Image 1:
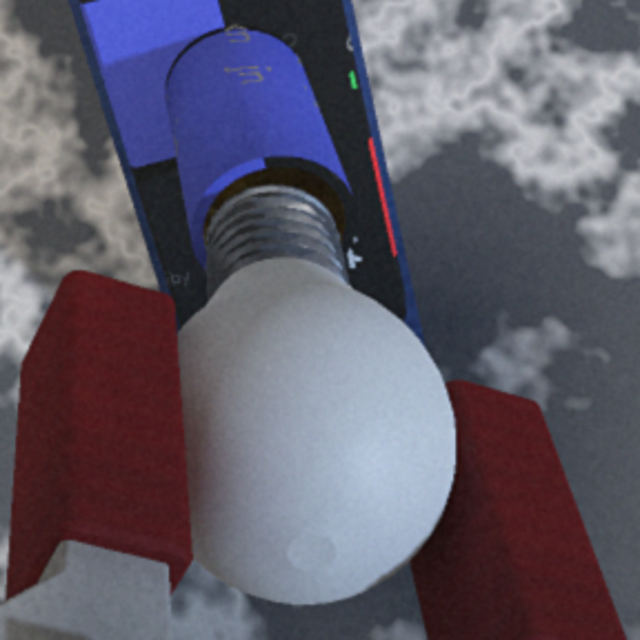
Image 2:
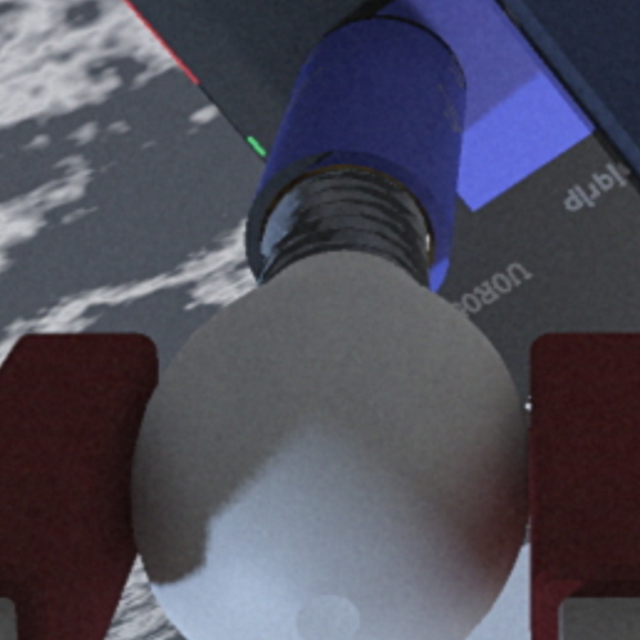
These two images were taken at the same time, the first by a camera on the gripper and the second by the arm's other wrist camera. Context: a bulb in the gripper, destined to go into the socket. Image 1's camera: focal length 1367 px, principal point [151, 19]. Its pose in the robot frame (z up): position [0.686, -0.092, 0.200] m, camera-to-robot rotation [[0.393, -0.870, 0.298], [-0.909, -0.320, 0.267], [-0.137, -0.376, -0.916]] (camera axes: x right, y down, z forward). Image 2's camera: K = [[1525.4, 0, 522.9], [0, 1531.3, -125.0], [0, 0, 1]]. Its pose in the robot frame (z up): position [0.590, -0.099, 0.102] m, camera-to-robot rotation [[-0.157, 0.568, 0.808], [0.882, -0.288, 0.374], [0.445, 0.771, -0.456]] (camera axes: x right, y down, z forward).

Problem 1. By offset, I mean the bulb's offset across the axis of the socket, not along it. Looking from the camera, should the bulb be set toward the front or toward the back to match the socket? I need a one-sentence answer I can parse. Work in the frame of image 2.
It should be set toward the back.

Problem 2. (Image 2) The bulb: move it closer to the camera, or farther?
Farther

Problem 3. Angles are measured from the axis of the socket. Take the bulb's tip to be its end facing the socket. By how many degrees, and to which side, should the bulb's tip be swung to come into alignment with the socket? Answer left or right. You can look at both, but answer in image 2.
5 degrees, right

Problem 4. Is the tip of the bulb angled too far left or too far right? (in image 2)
Too far left

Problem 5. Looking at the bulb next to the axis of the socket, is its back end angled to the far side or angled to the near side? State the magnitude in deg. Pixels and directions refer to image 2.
Near side, 1°
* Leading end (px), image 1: [271, 238]
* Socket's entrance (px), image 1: [274, 227]
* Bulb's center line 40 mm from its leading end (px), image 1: [308, 524]
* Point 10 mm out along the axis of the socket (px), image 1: [291, 286]
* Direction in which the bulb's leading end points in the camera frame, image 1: [0.01, -0.40, 0.92]
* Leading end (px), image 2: [346, 239]
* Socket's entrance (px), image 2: [347, 244]
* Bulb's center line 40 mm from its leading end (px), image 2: [329, 585]
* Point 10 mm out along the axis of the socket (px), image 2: [331, 310]
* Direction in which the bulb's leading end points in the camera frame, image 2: [-0.09, -0.28, 0.96]
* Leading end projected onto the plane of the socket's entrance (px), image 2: [347, 234]
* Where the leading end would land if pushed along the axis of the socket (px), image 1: [270, 234]

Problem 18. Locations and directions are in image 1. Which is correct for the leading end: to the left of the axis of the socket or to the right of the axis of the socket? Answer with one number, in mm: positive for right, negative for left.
-0.6

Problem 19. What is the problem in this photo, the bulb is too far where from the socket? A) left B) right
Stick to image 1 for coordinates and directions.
A
